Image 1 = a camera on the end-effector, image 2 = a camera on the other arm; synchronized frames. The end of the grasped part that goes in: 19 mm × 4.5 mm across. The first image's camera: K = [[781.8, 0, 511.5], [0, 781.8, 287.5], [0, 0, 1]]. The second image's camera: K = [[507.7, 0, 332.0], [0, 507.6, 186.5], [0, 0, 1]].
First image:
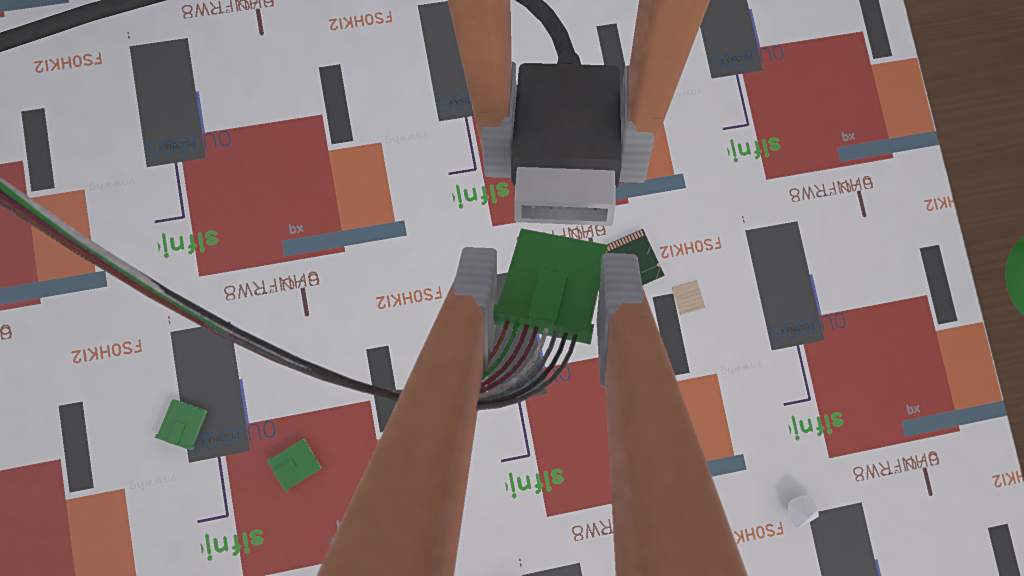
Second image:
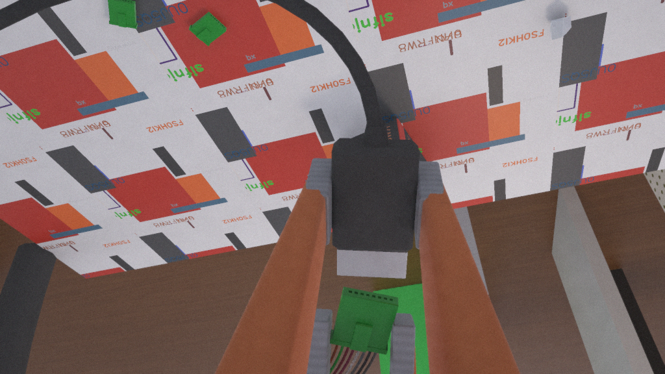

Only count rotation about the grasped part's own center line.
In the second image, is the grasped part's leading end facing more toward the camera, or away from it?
toward
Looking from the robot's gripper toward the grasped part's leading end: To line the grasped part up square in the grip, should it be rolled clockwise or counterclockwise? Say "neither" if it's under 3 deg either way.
neither
